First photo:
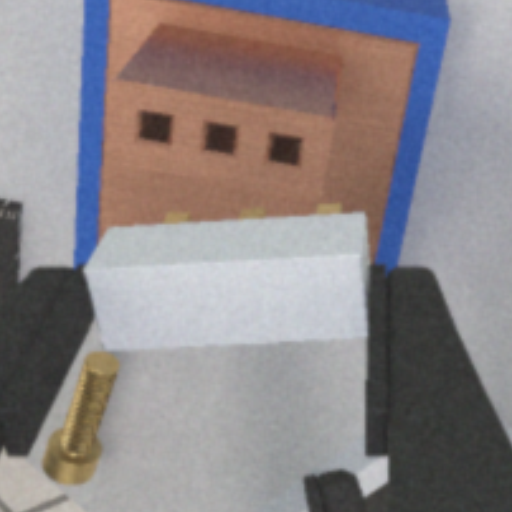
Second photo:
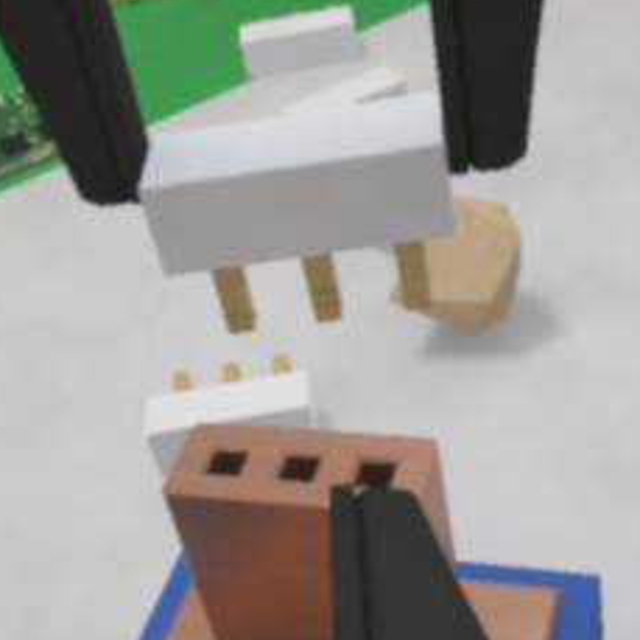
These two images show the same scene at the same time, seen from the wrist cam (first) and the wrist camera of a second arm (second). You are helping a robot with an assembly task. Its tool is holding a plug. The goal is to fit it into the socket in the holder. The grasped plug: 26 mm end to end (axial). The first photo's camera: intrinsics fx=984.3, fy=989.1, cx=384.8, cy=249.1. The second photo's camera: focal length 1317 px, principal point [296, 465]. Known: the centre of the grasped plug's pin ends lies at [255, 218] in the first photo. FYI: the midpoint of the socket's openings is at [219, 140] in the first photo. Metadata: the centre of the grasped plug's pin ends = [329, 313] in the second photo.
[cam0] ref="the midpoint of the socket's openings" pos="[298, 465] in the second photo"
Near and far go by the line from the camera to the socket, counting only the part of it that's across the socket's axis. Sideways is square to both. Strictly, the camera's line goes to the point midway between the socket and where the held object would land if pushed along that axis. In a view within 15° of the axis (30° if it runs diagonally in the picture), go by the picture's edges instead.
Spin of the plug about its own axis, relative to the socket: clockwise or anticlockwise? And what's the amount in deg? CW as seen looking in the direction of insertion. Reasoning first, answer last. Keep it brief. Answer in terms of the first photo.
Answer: Across its leading end, its midline runs from [169, 223] to [342, 213]
Matched to the socket, that would run from [168, 203] to [341, 233]
So it's rolled about 15° anticlockwise
Answer: 15° anticlockwise
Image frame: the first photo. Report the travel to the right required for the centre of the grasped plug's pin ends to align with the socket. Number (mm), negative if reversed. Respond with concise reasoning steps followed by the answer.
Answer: Leading end at [255, 218], socket at [219, 140]
Gap along the axis ≈ 28.9 mm
Pushed straight in, it lands at [275, 148]
Its miss has a component of 54.9 px to the right
Scale that way ≈ 5.52 px/mm
Offset = 54.9 / 5.52 = 9.9 mm
Answer: -9.9
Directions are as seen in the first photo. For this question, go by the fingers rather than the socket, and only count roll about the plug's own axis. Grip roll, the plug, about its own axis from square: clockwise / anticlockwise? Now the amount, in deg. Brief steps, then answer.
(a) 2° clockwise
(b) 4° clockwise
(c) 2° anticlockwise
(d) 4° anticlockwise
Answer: Across its leading end, its midline runs from [169, 223] to [342, 213]
Square in the fingers, that would run from [168, 217] to [342, 219]
So it's rolled about 4° anticlockwise
Answer: d
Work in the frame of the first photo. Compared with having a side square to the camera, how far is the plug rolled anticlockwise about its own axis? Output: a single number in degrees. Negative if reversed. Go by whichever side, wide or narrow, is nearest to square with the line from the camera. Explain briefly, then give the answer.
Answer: Across its leading end, its midline runs from [169, 223] to [342, 213]
Square to the camera, that would run from [170, 192] to [338, 244]
So it's rolled about 23° anticlockwise
Answer: 23
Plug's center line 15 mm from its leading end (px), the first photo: [241, 264]
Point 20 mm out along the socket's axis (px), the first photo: [200, 185]
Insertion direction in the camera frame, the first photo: [0.01, -0.47, 0.88]
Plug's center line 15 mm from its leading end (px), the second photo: [308, 218]
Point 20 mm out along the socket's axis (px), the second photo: [271, 363]
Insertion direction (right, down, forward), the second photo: [0.19, 0.72, 0.66]
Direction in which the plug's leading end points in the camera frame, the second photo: [0.20, 0.72, 0.66]
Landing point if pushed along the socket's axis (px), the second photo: [362, 469]
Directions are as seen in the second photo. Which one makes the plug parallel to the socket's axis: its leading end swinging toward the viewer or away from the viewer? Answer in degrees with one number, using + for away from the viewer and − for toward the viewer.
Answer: 0
